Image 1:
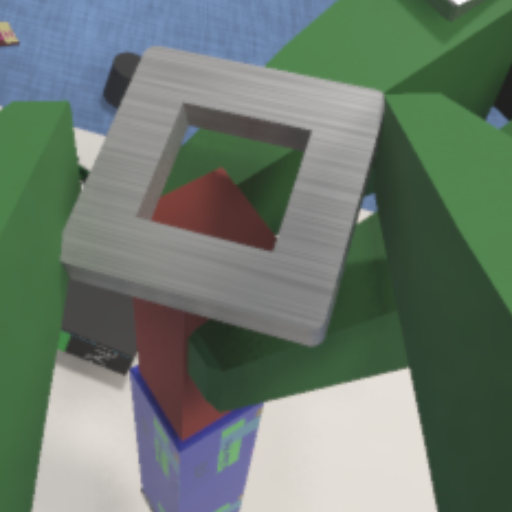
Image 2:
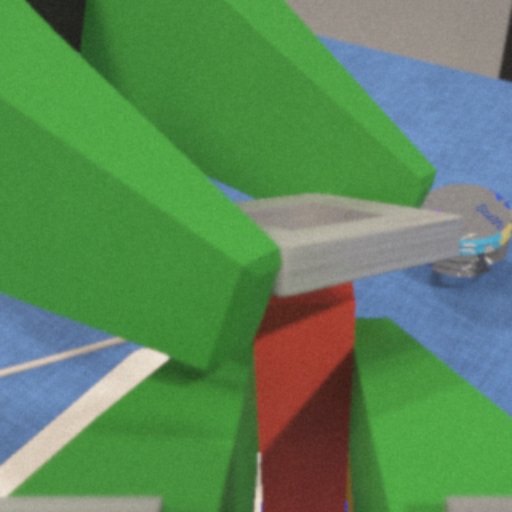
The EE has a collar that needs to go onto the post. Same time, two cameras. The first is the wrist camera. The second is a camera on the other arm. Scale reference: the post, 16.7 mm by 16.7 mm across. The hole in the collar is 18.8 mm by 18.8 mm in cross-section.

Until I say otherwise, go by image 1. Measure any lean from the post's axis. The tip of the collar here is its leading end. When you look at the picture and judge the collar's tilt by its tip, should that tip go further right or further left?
The tip should go further left.
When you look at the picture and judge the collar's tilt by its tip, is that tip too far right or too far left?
The tip is too far right.
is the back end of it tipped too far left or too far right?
left
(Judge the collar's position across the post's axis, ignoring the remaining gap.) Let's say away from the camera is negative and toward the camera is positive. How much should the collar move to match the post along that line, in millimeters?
+2.0 mm
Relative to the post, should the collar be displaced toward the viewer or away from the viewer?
Toward the viewer
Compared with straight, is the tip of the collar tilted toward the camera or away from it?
The tip is tilted 6.2° away from the camera.
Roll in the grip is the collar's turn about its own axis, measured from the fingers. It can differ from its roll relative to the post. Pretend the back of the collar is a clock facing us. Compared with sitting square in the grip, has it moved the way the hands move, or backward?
It has moved the way the hands move, 19.0°.
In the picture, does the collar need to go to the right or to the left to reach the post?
It needs to go to the left.
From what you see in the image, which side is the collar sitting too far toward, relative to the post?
The right
